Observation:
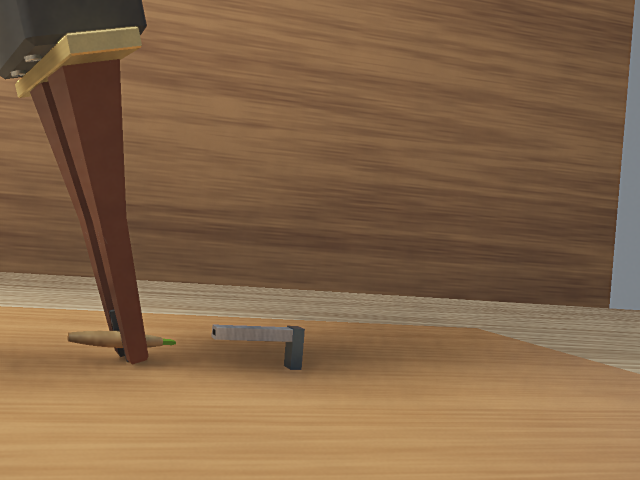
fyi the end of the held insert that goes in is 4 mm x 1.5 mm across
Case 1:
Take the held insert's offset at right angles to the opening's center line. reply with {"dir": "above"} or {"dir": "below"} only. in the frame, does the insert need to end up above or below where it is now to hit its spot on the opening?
{"dir": "above"}

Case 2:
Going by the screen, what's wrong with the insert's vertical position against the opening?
It's low

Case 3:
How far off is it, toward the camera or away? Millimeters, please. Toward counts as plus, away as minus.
-7 mm

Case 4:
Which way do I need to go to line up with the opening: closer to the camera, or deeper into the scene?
Closer to the camera.

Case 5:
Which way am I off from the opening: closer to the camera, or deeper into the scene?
Deeper into the scene.
